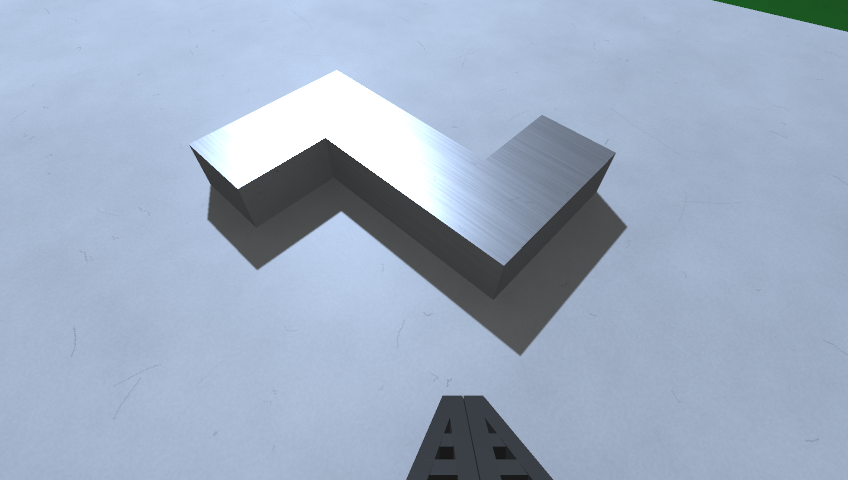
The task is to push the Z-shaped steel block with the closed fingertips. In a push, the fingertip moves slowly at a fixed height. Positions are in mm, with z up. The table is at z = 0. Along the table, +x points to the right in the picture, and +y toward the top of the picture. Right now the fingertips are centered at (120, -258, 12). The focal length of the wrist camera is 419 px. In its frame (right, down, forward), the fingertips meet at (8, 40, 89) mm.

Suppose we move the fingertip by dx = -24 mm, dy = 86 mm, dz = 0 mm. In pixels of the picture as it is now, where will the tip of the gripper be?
(376, 153)

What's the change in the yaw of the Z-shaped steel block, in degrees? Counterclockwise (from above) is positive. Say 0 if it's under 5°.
0
